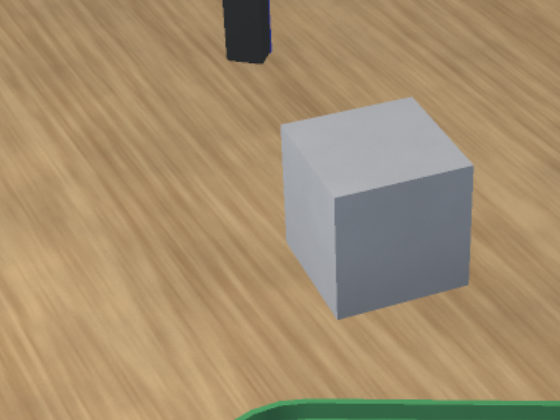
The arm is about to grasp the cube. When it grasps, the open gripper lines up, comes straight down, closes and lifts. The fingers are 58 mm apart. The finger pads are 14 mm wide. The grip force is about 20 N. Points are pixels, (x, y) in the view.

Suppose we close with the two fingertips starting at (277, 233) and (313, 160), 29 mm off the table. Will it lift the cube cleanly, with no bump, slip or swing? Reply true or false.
false
